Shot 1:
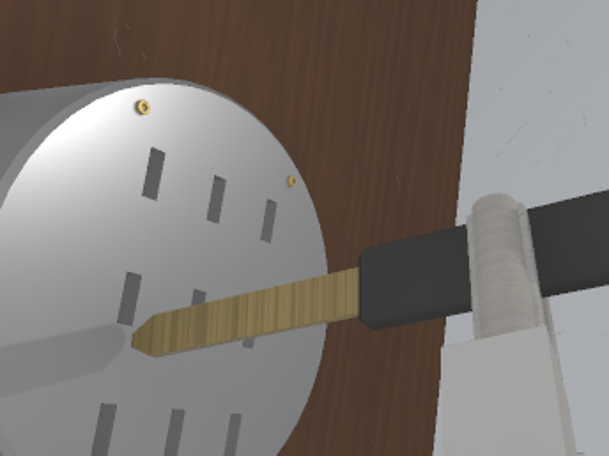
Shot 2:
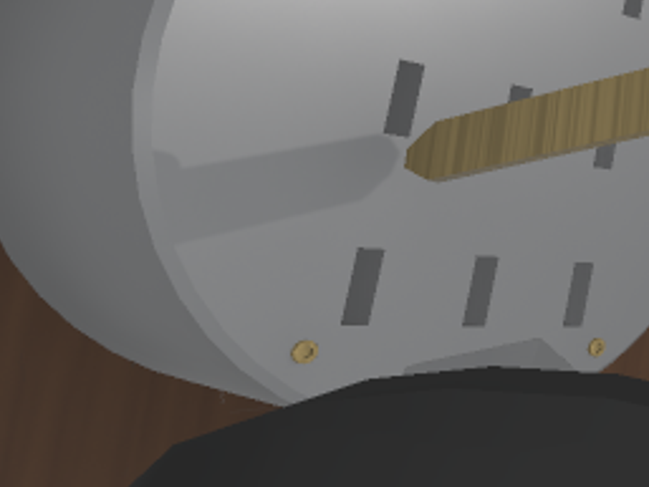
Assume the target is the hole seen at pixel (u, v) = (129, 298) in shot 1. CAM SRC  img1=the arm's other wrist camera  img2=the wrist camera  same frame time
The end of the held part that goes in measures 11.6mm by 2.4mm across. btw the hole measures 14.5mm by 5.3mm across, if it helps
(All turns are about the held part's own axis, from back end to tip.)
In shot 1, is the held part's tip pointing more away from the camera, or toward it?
Away
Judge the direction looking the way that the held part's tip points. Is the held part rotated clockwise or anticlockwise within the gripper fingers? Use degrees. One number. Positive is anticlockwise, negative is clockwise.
+26
